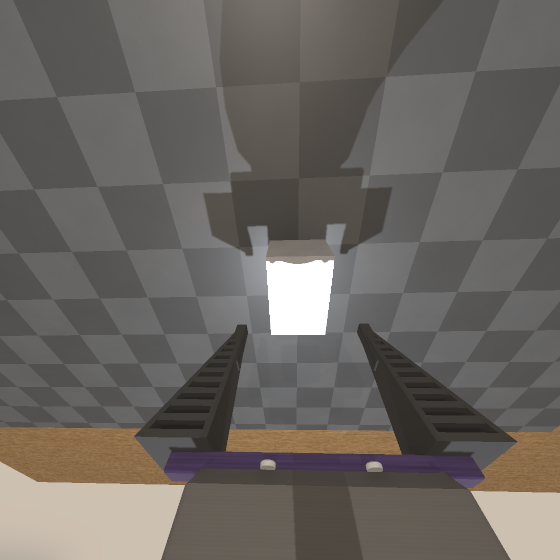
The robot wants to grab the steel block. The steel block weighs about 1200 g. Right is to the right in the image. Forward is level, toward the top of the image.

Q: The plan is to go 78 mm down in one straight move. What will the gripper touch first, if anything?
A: The table
